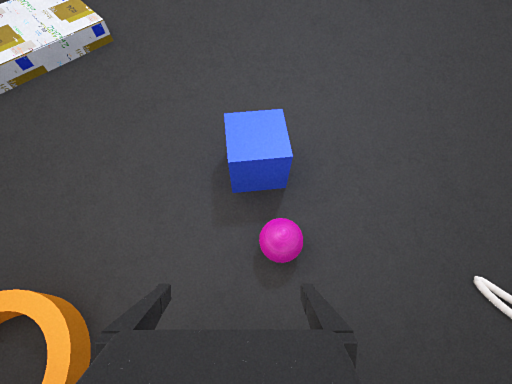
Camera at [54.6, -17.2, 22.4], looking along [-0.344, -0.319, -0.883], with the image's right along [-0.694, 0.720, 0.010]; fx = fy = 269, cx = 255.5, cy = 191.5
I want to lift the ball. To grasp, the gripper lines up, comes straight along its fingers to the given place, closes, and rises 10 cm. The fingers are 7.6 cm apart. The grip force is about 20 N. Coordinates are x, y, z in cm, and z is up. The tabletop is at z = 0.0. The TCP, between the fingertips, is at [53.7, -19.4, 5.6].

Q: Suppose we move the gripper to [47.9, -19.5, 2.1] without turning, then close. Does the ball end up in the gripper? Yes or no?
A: Yes
